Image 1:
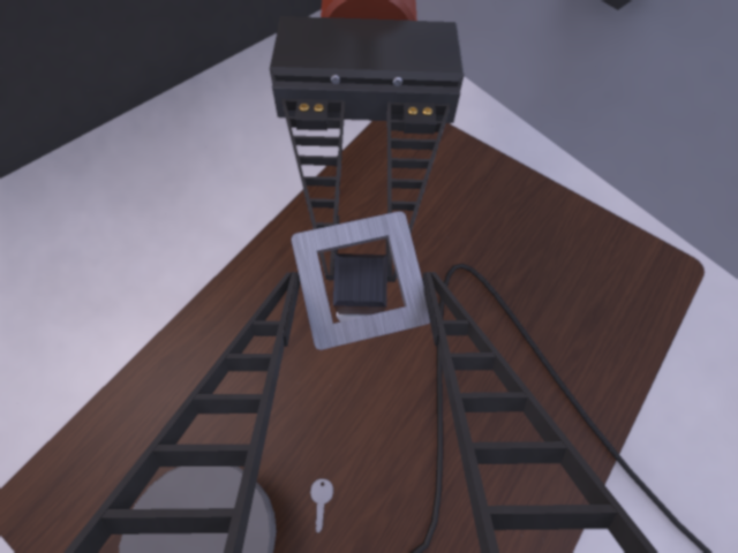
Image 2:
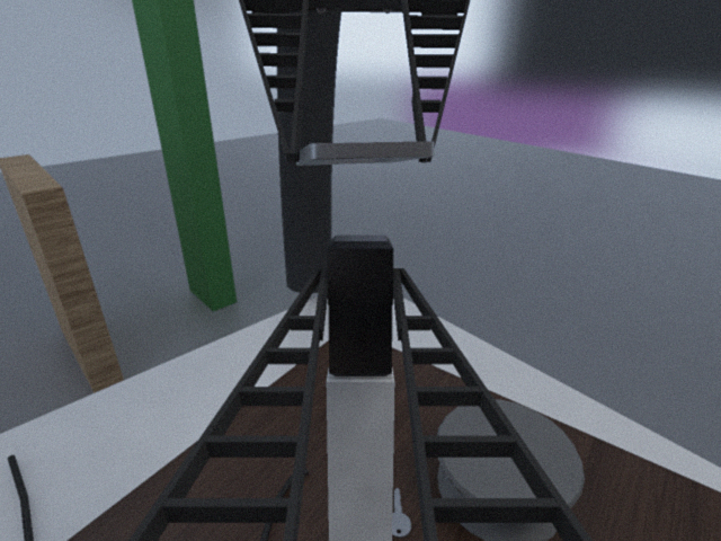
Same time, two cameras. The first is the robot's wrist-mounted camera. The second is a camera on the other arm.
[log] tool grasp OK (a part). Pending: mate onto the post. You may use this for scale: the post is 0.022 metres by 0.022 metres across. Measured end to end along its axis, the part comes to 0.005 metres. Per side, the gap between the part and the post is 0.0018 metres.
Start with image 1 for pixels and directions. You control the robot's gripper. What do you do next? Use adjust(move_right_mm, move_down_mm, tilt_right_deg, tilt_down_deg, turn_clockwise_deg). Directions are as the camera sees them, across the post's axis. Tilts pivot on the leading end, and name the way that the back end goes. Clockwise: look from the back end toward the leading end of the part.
adjust(-0.1, -4.6, -2, 0, 15)
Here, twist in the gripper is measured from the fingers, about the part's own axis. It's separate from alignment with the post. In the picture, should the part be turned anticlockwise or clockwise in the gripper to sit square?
clockwise
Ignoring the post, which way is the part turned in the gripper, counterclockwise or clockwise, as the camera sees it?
It's turned counterclockwise in the gripper.
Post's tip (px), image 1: (360, 279)
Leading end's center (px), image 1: (360, 280)
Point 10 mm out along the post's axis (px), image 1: (360, 275)
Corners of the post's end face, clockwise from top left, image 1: (339, 257), (383, 258), (382, 301), (337, 300)
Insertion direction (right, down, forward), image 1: [-0.02, 0.16, 0.99]
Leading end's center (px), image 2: (359, 161)
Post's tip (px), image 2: (360, 237)
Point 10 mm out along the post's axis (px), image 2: (360, 209)
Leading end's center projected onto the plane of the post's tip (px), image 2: (359, 236)
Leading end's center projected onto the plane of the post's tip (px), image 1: (360, 290)
